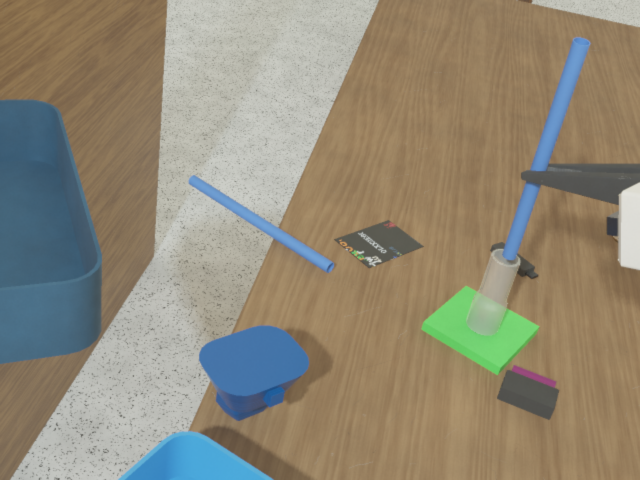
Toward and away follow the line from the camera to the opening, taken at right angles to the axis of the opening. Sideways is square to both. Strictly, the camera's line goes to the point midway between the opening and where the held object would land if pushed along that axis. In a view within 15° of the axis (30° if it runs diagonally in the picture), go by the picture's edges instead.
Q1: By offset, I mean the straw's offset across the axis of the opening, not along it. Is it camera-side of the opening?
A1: Yes.
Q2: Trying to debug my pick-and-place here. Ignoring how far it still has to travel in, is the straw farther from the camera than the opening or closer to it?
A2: Closer
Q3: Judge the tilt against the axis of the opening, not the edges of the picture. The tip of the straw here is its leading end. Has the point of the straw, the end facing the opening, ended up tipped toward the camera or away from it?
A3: Away from it
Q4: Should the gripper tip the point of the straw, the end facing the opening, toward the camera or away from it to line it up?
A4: Toward the camera
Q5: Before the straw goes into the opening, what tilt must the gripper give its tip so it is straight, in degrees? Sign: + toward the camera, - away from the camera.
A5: +6.6°
